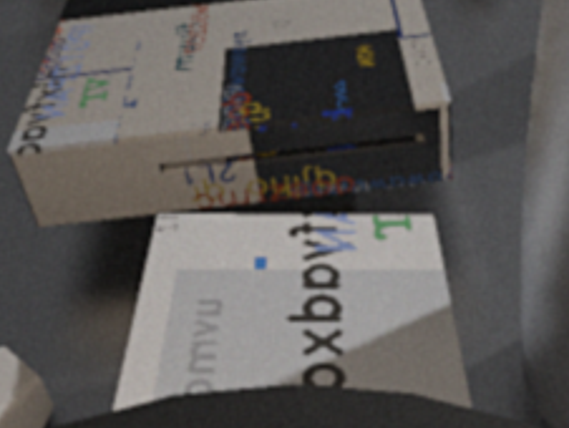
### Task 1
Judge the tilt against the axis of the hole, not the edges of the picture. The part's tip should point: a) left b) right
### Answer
a
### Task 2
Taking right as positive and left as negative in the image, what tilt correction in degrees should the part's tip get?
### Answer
-1.7°
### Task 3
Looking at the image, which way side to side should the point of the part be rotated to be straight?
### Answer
Left
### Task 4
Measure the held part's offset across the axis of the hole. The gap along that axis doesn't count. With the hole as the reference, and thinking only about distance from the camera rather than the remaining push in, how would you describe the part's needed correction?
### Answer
Closer to the camera
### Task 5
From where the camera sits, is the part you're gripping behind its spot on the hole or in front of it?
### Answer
Behind
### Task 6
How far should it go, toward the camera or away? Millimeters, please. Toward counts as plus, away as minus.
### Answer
+4.4 mm
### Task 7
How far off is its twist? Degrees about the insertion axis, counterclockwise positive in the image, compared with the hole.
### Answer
-7.5
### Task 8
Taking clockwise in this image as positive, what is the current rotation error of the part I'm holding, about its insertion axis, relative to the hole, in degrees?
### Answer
+7.5°
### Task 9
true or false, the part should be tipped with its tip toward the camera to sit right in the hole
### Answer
true
